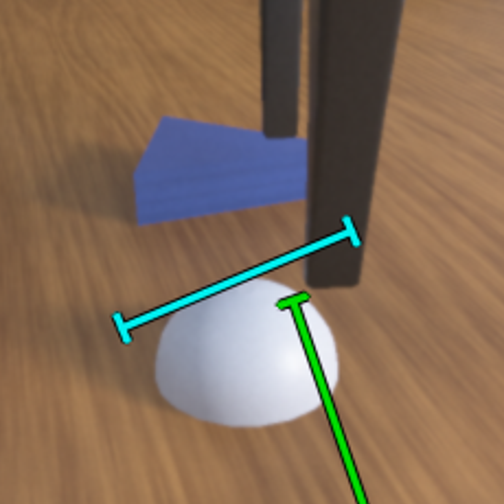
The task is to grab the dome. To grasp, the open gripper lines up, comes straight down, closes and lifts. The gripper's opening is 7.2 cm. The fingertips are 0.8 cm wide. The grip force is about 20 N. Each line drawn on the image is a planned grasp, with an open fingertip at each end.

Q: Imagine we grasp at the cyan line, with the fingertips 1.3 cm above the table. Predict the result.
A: A finger catches its edge, and pushes it aside.
